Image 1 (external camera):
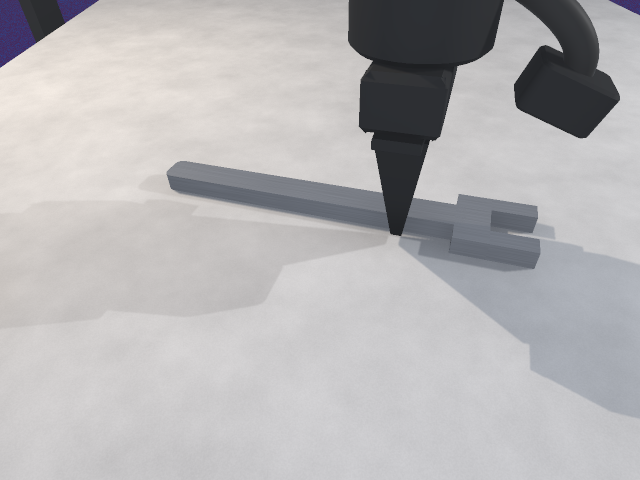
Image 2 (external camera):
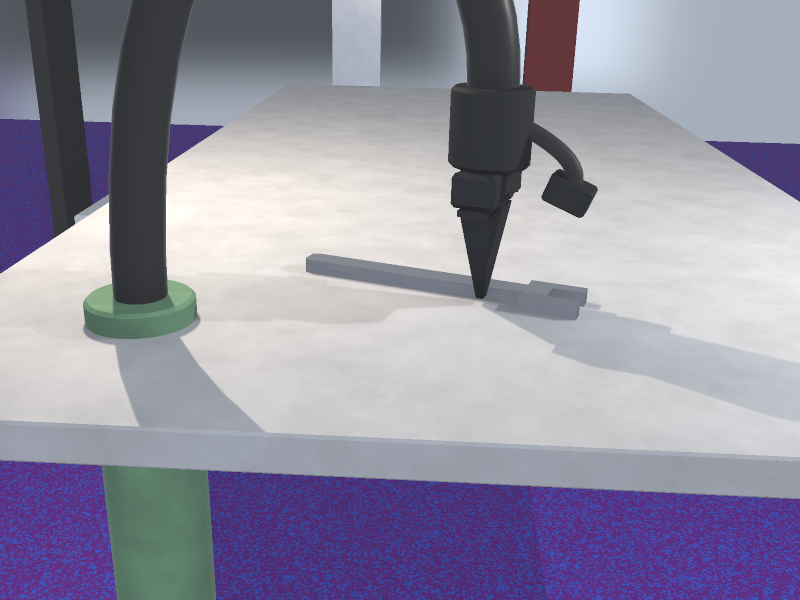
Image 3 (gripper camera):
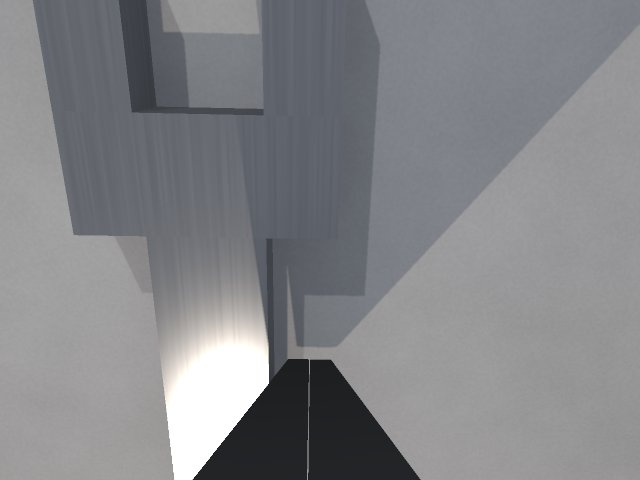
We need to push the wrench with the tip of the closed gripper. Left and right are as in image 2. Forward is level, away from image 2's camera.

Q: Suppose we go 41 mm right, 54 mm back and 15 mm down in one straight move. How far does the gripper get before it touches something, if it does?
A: About 27 mm
